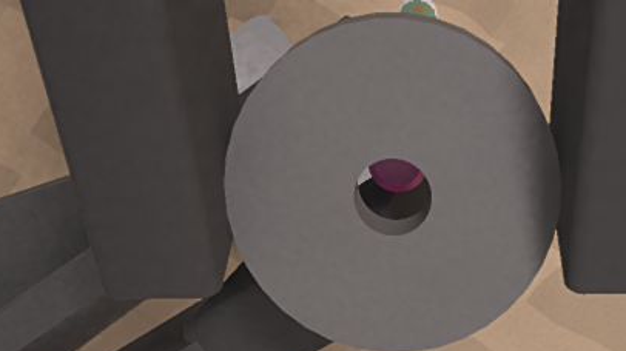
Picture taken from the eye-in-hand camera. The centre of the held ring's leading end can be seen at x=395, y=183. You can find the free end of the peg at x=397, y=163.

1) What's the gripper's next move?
It's lined up and straight, so guide it straight on.
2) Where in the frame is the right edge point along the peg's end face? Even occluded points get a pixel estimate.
x=420, y=163
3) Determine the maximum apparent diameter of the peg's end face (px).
46
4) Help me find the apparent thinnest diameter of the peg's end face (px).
45
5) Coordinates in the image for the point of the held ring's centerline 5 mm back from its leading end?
x=393, y=196
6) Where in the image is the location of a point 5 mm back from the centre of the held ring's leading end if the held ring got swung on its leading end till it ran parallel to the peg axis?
x=393, y=196
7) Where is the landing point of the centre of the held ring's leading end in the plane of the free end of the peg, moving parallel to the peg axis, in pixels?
x=397, y=164
